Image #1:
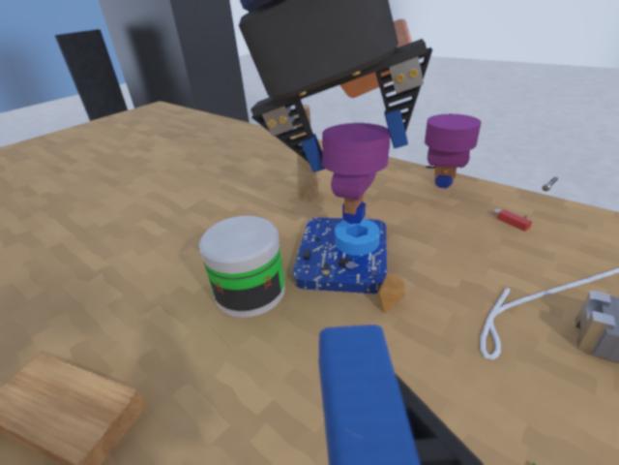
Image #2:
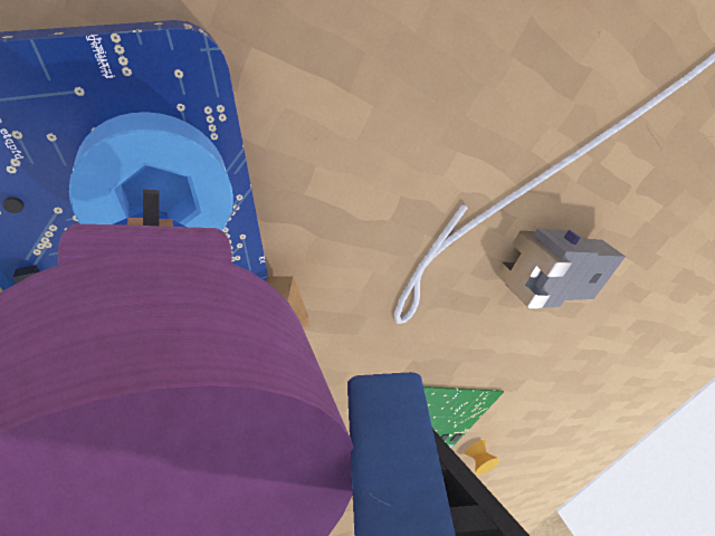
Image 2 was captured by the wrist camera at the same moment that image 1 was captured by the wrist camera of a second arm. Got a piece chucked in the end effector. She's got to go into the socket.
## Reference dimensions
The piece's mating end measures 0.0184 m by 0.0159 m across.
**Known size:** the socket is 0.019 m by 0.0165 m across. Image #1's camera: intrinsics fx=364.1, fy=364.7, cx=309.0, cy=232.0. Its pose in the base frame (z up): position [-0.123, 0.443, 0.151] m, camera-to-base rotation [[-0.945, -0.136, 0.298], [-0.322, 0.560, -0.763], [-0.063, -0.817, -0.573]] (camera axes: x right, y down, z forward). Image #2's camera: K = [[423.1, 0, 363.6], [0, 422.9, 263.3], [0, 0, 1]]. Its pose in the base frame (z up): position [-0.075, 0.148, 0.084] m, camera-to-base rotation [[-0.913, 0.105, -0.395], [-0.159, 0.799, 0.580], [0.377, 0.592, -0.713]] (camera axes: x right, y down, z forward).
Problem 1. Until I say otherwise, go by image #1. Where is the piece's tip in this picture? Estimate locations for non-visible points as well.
(353, 219)
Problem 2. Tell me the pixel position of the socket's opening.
(357, 230)
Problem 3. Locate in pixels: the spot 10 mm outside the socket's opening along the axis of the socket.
(357, 219)
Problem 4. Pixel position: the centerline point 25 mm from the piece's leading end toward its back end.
(354, 190)
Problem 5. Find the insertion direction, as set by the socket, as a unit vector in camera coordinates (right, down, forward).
[0.06, 0.82, 0.57]
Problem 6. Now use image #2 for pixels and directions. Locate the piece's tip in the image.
(150, 237)
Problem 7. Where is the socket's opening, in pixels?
(157, 201)
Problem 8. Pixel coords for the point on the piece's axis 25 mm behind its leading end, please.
(151, 303)
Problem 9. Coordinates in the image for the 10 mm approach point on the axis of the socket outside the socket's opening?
(158, 222)
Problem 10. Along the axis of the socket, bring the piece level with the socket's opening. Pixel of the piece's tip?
(149, 212)
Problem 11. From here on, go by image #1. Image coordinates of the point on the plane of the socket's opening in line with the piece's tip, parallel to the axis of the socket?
(353, 231)
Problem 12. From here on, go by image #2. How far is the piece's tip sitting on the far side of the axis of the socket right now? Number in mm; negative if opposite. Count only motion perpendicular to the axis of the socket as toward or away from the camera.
3.1
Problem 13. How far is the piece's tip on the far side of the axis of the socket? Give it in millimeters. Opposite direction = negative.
3.1
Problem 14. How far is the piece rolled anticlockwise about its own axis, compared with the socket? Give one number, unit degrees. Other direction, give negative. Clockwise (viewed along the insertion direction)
-16.5
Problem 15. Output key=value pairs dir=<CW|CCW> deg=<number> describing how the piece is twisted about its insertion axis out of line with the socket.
dir=CW deg=16.5
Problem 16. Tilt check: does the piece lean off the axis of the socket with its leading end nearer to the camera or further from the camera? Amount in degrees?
4.2° further
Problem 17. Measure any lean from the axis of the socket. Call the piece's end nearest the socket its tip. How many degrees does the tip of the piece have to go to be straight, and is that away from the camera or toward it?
4.2°, toward the camera
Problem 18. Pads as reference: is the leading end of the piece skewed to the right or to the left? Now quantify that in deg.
18.6° left
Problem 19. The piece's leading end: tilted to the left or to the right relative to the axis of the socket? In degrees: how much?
0.3° right
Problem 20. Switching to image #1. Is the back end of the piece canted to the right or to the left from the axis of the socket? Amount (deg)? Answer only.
0.9° right
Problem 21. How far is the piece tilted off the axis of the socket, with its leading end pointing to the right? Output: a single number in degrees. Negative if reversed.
-0.9
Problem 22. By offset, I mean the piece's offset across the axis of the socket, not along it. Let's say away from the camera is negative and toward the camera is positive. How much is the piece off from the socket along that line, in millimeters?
+2.4 mm
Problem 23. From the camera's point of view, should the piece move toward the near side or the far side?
Toward the far side.
